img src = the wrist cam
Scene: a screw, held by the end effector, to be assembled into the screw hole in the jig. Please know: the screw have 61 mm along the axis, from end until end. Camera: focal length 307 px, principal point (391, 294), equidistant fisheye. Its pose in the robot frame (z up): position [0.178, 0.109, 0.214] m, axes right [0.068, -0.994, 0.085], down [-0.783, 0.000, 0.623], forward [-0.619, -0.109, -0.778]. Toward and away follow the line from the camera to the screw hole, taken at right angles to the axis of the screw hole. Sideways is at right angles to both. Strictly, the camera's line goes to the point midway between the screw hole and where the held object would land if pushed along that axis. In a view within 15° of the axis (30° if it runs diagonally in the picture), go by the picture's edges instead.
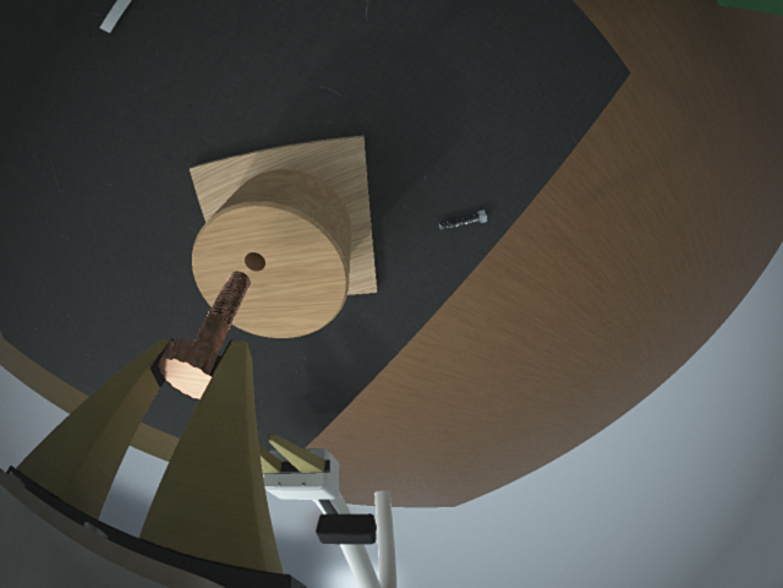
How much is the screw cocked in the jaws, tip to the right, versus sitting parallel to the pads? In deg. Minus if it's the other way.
5.0

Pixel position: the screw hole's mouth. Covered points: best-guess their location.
(254, 261)

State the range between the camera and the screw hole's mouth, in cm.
18.0 cm

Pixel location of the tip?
(240, 279)

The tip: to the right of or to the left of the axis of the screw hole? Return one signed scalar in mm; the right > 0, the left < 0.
-2.8

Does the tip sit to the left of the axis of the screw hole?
yes

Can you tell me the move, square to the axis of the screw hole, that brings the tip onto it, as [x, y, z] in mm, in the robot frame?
[-4.6, -0.2, 0.0]

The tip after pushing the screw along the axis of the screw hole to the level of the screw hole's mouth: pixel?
(253, 255)

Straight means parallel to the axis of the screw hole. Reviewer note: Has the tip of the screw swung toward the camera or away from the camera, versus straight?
The tip has swung 5.3° toward the camera.

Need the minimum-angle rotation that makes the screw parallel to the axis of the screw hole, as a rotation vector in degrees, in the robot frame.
[5, 3, 0]

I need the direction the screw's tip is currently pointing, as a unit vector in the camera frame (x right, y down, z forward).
[0.00, -0.66, 0.75]

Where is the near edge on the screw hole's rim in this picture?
(259, 253)

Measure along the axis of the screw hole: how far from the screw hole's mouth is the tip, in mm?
23.5 mm

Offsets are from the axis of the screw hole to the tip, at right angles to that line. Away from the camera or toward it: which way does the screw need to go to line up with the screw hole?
away

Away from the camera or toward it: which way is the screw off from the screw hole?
toward

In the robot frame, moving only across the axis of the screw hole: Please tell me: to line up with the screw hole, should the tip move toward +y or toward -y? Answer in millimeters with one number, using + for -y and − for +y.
0.2

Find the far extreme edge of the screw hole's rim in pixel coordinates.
(250, 269)

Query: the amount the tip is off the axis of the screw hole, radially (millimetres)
4.6 mm
